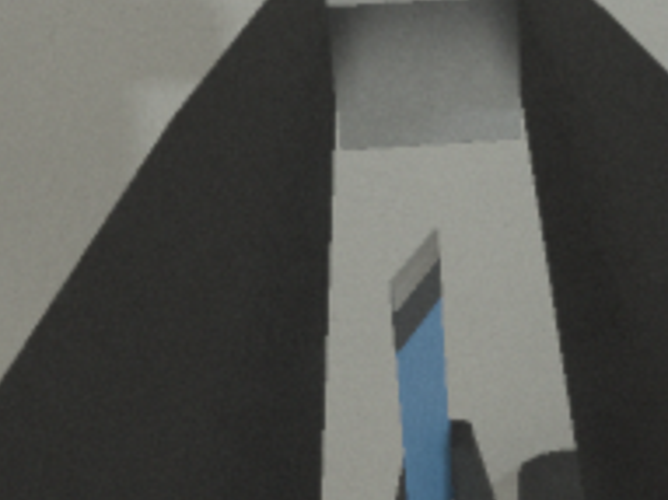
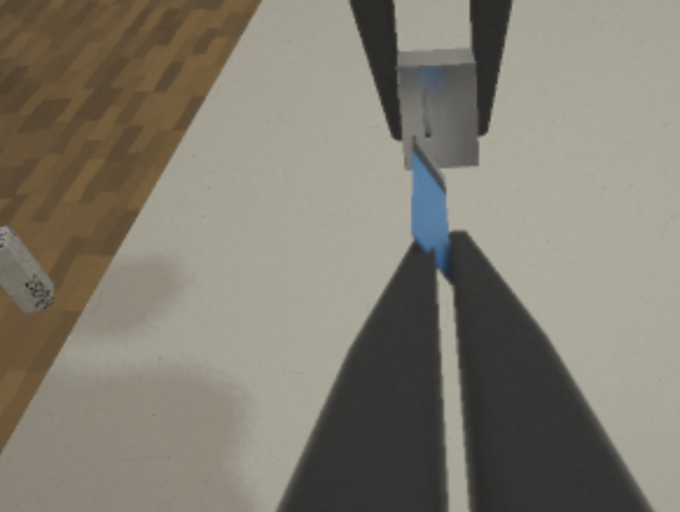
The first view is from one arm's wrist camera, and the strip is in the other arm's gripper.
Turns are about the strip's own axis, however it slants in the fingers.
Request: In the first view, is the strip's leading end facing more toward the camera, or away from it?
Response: toward

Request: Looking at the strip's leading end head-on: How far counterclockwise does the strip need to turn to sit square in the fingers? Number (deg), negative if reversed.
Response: 31

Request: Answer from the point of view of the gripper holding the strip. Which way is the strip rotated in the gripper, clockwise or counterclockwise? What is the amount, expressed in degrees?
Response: 31° counterclockwise
